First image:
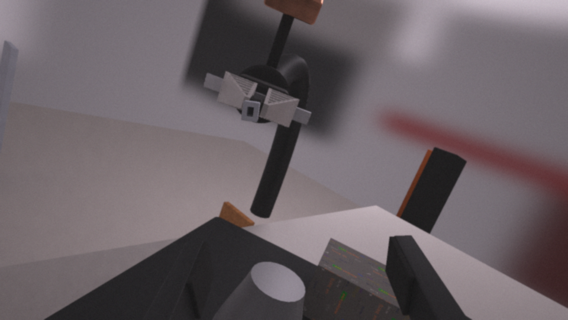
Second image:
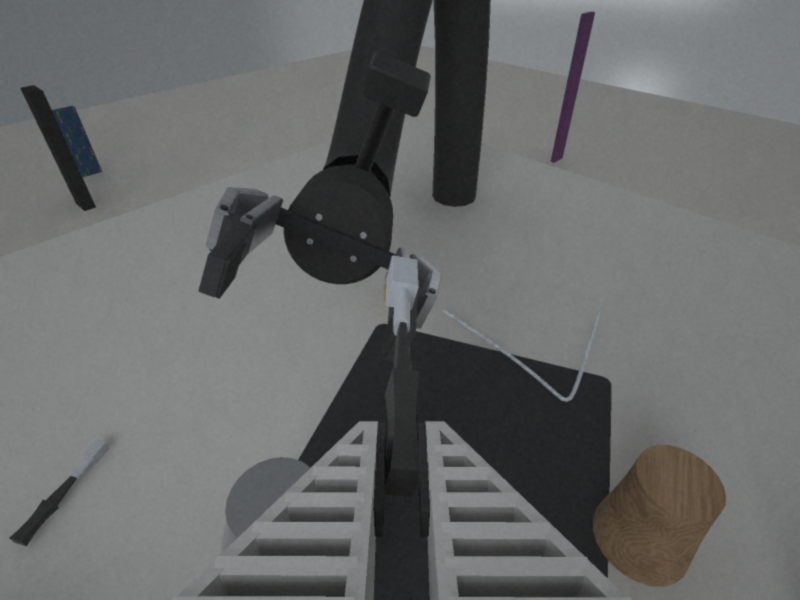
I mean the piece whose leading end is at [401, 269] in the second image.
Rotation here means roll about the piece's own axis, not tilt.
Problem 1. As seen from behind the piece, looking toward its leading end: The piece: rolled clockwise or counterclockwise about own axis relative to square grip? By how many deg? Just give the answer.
clockwise, 12°
